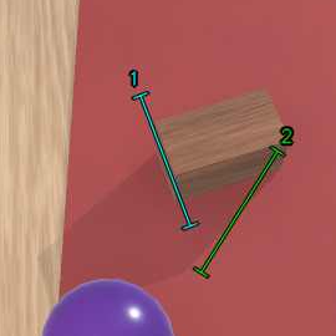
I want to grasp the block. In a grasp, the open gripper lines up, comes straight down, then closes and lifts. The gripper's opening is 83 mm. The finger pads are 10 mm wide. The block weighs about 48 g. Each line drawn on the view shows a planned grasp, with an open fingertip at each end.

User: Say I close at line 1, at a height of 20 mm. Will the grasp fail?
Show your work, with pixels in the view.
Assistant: Open fingertips: (140, 95) and (190, 226)
Way in: clear.
The fingers overlap it by 18 mm from their tips.
Width at the pads: 32 mm
Once gripped, the pads press on it head-on.
Weight: about 48 g
Center of mass: (219, 146), 31 mm horizontally from the middle of where it's gripped
The pads can hold that.
Answer: No
